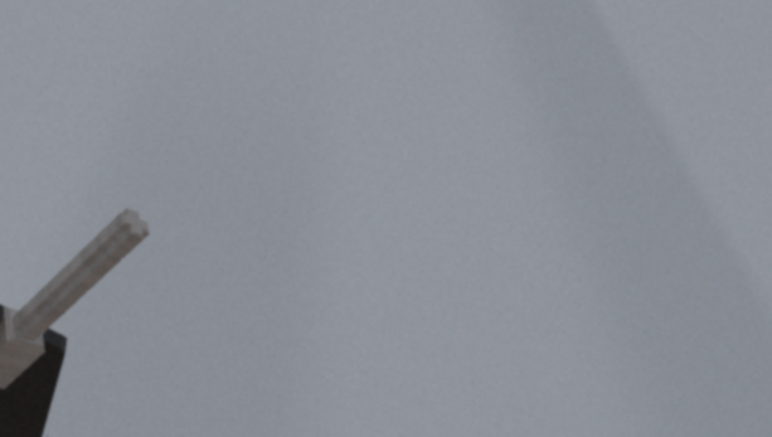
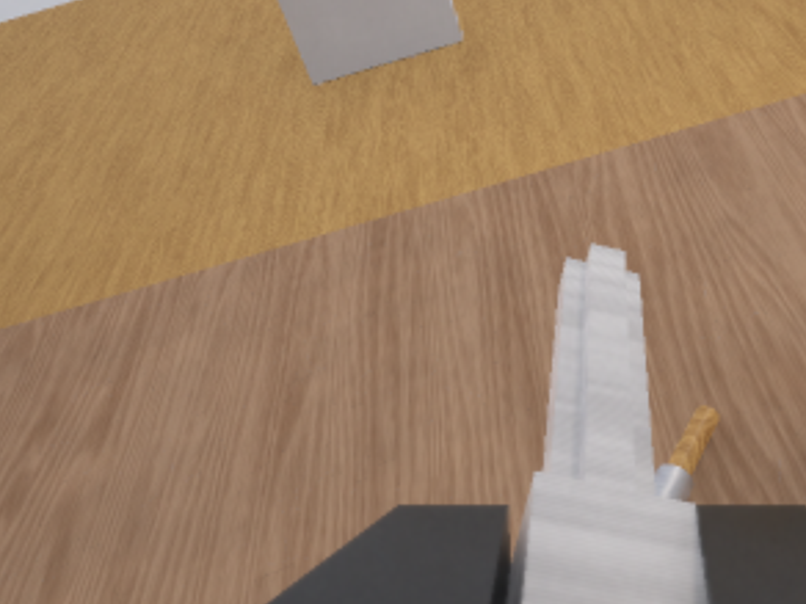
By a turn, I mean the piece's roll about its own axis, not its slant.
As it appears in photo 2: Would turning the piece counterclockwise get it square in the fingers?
Yes
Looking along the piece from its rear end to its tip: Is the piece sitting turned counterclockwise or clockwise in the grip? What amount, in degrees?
14° clockwise
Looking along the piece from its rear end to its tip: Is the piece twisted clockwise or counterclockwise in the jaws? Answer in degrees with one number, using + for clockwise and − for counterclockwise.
14
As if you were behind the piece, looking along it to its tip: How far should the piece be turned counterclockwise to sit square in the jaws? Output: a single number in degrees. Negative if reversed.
14
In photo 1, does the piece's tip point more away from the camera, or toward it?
Toward
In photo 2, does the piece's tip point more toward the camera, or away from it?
Away
